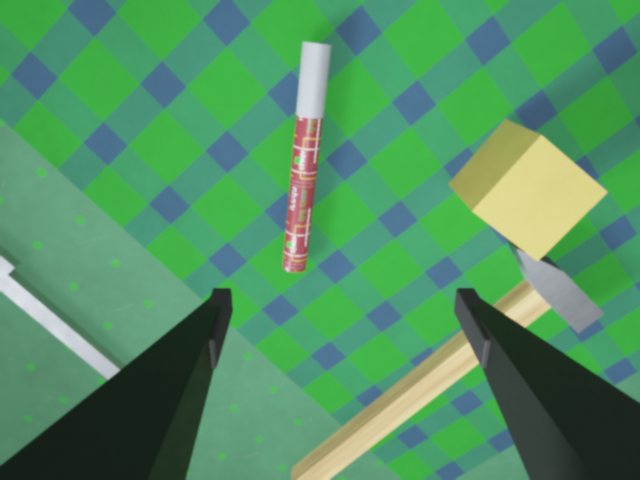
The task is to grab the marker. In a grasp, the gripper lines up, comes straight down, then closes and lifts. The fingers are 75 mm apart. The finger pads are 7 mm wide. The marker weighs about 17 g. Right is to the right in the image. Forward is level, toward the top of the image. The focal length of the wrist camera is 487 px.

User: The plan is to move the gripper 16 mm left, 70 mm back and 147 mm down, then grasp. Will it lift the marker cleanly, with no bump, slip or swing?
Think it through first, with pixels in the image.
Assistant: Open fingertips: [249, 280] and [361, 280]
Their height above the table: 11 mm
Way in: clear.
Between the pads: nothing. They close 4 mm to the side of it.
Answer: No
